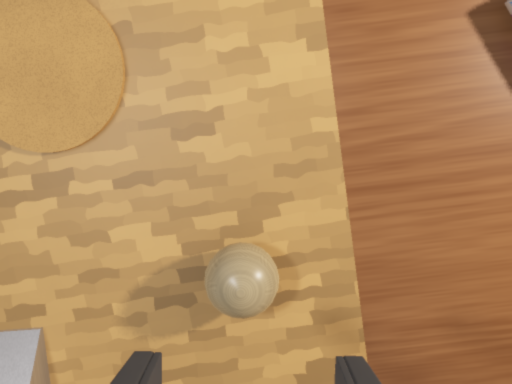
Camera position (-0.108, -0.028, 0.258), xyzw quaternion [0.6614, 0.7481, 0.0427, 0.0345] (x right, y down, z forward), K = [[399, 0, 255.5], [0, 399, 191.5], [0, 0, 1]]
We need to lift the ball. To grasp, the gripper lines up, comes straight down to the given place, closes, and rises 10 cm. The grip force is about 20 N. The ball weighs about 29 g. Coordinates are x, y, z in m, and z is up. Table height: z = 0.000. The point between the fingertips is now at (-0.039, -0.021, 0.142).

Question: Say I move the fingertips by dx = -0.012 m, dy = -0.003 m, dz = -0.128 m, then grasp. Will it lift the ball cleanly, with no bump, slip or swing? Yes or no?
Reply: No

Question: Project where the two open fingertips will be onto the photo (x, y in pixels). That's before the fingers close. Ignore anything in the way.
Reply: (206, 238) and (291, 240)

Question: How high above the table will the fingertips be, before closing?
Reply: 0.014 m

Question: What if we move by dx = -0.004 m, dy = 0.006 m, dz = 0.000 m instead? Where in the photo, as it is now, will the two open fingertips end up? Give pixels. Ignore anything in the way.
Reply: (182, 360) and (354, 364)

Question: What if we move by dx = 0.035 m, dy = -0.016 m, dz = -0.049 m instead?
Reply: (142, 380) and (263, 382)

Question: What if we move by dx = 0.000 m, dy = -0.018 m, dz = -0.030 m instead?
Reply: (133, 322) and (272, 325)

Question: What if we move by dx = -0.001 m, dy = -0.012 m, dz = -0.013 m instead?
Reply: (136, 342) and (292, 345)

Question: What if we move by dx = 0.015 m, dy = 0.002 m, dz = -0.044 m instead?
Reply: (188, 347) and (313, 349)

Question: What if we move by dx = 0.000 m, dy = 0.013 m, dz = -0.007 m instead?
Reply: (208, 364) and (370, 368)

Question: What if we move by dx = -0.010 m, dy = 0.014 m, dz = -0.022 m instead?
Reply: (217, 316) and (364, 320)

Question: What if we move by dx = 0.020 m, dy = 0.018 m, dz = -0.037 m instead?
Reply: (221, 373) and (352, 376)
